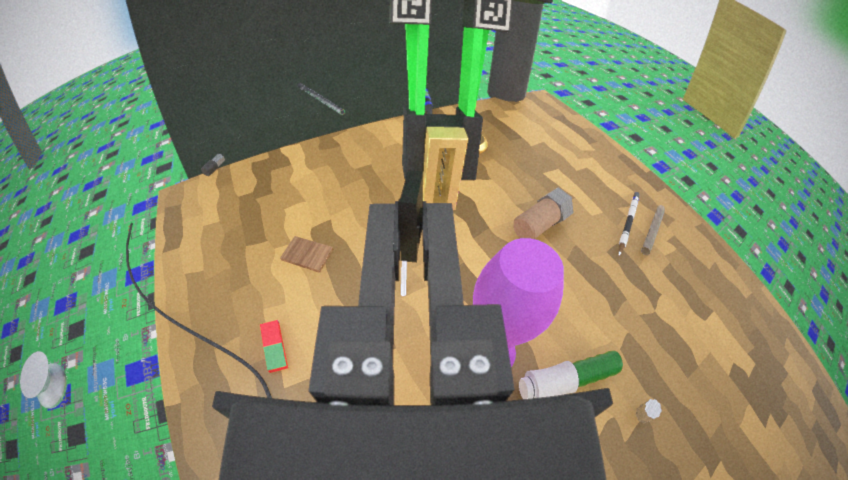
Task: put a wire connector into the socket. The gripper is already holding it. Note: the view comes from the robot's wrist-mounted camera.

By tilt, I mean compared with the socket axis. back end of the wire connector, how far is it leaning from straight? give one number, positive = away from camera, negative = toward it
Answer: -4°
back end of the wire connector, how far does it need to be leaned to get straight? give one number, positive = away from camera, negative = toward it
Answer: +4°
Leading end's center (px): (415, 199)
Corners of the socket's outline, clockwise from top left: (439, 147), (455, 148), (447, 203), (432, 203)
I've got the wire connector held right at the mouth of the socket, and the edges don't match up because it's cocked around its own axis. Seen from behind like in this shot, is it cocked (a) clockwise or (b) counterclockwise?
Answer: b
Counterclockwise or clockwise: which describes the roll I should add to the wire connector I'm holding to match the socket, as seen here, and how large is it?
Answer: Clockwise, 4°.
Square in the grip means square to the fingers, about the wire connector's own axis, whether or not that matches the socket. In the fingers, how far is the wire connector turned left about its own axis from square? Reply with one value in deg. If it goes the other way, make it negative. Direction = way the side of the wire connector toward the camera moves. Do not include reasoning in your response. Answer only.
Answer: 0
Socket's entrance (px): (443, 177)
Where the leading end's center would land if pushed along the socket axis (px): (413, 184)
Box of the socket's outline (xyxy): [432, 147, 455, 203]
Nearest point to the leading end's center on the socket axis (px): (447, 192)
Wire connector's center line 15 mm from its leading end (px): (410, 221)
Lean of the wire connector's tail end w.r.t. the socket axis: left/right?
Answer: Left
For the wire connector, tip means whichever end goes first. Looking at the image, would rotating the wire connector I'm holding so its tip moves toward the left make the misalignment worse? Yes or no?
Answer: No
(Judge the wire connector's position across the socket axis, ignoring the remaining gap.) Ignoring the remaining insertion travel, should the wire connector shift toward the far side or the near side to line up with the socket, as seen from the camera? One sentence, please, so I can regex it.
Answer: It should shift toward the near side.
